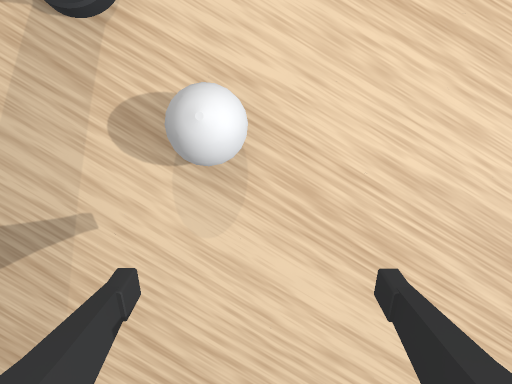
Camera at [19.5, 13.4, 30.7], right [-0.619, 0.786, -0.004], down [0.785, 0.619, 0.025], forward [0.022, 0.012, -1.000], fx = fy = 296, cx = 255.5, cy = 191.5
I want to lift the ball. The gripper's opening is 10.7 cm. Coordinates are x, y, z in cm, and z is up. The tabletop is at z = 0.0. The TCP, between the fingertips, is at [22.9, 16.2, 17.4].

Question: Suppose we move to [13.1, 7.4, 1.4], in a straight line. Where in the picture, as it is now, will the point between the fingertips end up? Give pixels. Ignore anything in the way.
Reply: [249, 96]

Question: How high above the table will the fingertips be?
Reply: 1.4 cm

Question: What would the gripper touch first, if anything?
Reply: The ball

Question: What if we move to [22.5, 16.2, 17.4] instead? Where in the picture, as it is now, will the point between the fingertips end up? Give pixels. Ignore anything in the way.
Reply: [262, 275]

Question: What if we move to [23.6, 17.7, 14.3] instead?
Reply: [271, 289]

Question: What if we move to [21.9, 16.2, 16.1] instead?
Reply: [269, 257]

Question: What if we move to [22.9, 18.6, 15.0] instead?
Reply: [293, 295]

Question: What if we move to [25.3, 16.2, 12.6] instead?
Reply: [233, 285]

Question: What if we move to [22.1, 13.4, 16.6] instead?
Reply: [222, 226]

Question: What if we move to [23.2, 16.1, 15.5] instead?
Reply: [252, 274]

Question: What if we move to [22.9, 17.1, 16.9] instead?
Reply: [272, 290]
